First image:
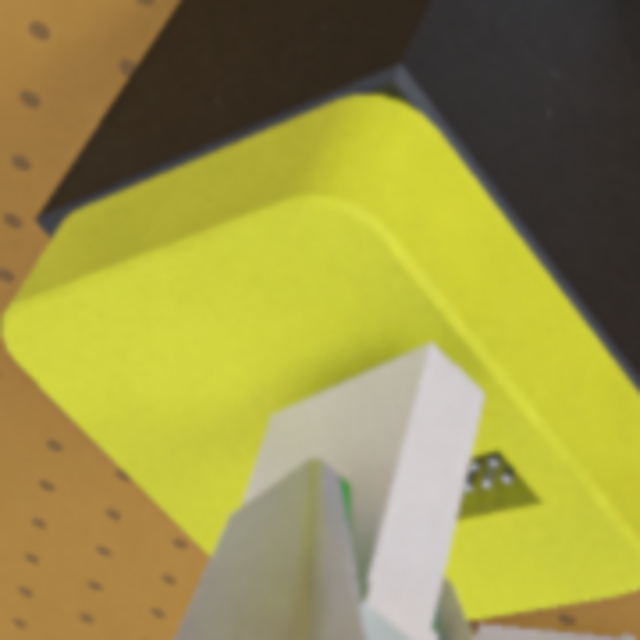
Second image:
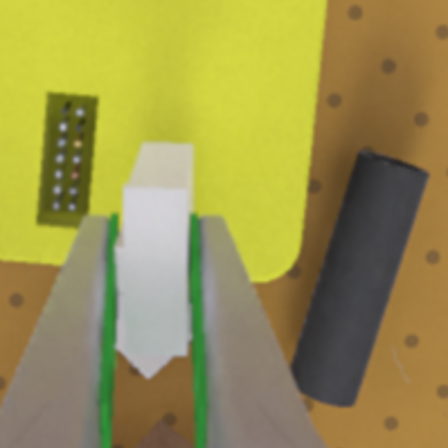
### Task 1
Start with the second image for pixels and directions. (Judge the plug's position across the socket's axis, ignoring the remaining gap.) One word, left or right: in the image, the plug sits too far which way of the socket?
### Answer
right

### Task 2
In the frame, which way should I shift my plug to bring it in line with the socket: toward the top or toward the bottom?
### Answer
top

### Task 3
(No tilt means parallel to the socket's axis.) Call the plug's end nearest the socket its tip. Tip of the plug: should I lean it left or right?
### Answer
Left.

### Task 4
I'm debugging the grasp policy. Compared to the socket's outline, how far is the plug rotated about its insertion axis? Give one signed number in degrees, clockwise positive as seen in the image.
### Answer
-5°

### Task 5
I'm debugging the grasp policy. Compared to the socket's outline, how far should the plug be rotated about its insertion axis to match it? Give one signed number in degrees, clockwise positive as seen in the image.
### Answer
5°

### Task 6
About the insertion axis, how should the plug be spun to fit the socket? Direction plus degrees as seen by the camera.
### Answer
CW 5°

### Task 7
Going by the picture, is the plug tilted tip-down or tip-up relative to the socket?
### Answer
tip-up

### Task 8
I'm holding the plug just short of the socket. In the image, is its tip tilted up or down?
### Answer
Up

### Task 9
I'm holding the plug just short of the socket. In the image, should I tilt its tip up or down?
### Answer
Down
